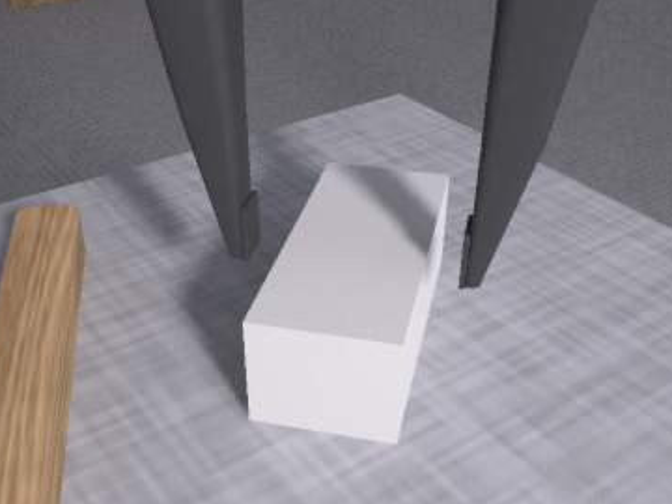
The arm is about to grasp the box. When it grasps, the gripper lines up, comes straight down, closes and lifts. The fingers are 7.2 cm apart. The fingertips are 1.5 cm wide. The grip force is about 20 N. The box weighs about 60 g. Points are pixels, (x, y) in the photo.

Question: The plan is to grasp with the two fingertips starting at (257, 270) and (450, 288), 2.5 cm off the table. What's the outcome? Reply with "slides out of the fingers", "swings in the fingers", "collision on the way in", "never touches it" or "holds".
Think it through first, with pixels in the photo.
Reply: Way in: clear.
The fingers overlap it by 1.6 cm from their tips.
Width at the pads: 5.0 cm
Once gripped, the pads press on it head-on.
Weight: about 60 g
Center of mass: (358, 286), 0.2 cm horizontally from the middle of where it's gripped
The pads can hold that.
Answer: holds
